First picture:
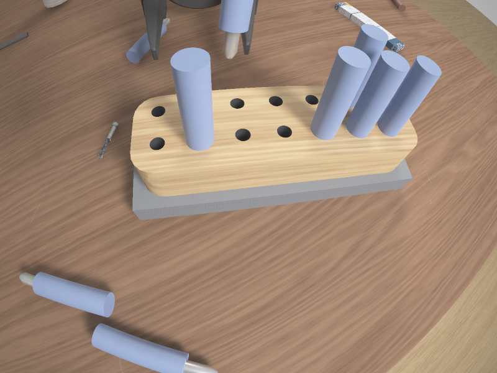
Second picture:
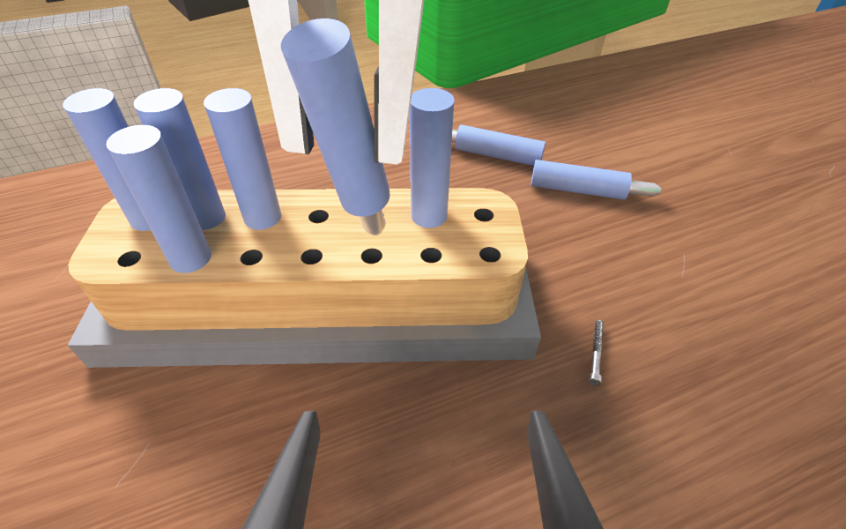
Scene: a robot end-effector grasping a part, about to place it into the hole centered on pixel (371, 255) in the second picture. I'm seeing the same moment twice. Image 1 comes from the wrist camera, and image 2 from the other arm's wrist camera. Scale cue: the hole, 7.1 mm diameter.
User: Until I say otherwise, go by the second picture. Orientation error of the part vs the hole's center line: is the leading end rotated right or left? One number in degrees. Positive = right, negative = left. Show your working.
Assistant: Leading end at [376, 230]
50 mm back along its center line: [329, 83]
If it were straight, that would be at [362, 58]
The difference has a component of 34.6 px left
At about 4.92 px/mm, that's 34.6 / 4.92 = 7.0 mm
Its tail end leans asin(7.0 / 50) = 8° that way, so its leading end points right
=> 8

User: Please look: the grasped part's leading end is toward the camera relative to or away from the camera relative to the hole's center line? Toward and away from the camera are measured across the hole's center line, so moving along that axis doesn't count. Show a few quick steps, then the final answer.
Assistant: The second picture: leading end at [376, 230], hole at [371, 255]
The first picture: leading end at [229, 57], hole at [237, 103]
Let g be the gap along the axis, d the offset away from the second picture's camera, and s the offset to the right in the second picture
s ≈ 2.1 mm
In the second picture it looks 6.9 mm out along the axis: 0.69 g + 0.72 d - 0.01 s = 6.9
In the first picture it looks 21.5 mm out along the axis: 0.68 g - 0.7 d - 0.2 s = 21.5
Solving: g = 21.2 mm, d = -10.7 mm
=> Toward

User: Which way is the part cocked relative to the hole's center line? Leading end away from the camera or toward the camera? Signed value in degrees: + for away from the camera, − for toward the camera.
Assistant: 9

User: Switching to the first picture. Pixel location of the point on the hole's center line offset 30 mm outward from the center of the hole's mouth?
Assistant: [239, 55]

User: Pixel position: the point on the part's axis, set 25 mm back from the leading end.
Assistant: [236, 6]

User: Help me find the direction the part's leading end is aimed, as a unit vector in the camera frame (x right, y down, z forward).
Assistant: [-0.14, 0.60, 0.79]

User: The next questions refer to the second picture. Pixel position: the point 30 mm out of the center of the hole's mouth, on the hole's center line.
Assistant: [364, 182]

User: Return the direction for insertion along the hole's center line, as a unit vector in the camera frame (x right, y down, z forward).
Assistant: [-0.01, 0.68, 0.74]

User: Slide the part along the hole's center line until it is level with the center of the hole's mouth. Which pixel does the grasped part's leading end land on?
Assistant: [380, 279]

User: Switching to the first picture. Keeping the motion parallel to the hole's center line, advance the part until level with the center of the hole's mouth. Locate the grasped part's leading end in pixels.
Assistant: [228, 89]

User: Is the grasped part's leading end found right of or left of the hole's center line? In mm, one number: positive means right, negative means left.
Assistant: -4.6

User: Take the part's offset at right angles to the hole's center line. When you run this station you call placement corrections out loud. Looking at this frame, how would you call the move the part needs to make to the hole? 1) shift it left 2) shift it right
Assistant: 2
